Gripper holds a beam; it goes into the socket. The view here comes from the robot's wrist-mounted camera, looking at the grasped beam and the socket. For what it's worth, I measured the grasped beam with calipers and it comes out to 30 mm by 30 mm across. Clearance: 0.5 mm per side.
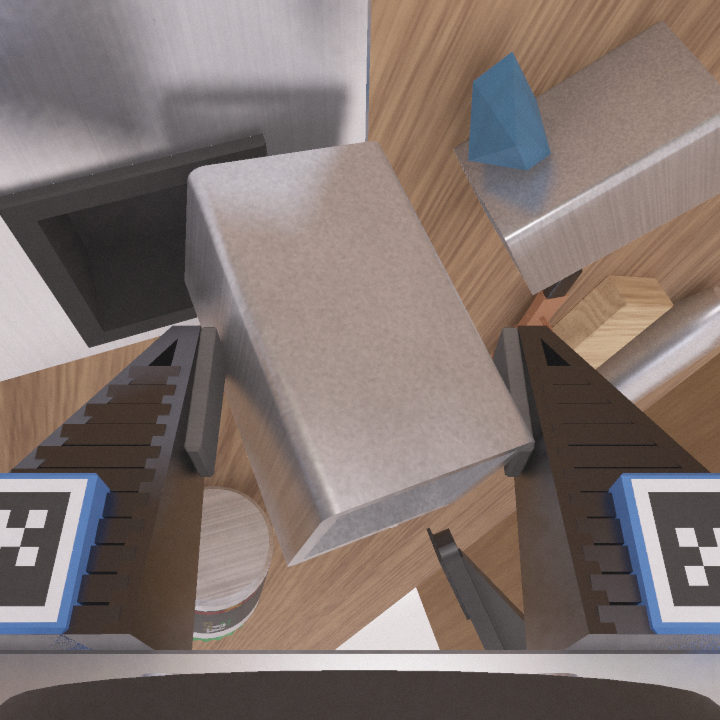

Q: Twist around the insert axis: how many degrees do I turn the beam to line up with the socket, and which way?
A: 12°, counterclockwise

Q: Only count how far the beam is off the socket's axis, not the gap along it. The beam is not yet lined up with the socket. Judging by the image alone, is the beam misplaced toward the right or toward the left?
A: Toward the right

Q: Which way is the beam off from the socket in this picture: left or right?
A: right

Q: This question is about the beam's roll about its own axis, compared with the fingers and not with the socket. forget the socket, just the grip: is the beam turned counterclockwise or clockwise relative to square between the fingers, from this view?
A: clockwise

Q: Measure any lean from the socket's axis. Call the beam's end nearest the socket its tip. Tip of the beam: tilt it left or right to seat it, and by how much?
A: Right by 3°

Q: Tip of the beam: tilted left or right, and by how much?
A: Left by 3°

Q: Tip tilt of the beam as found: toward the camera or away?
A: As found, the tip is tilted 7° toward the camera.

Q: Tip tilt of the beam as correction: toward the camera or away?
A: As correction, the tip should be tilted 7° away from the camera.

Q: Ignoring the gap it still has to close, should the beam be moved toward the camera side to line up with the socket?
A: No

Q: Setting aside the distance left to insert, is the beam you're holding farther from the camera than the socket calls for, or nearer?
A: Nearer
